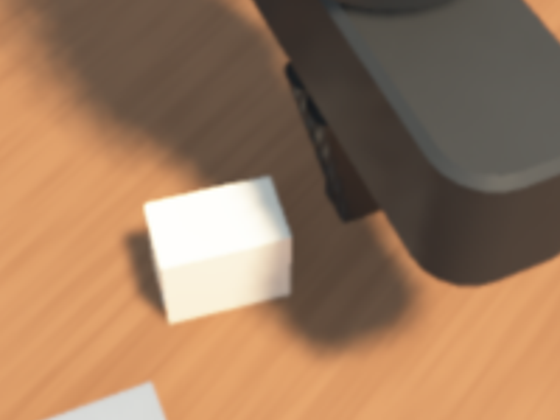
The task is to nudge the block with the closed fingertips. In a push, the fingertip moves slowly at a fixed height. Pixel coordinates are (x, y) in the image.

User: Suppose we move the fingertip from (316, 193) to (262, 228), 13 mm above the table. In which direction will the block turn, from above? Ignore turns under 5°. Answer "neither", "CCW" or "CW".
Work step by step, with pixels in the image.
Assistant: In the image, it goes mostly left.
The center of mass is at (219, 250). Projected to the push's height, it's at (219, 256).
The push's line passes through the center of mass.
Pushing left, through the center of mass, slides it with almost no turn.
Answer: neither
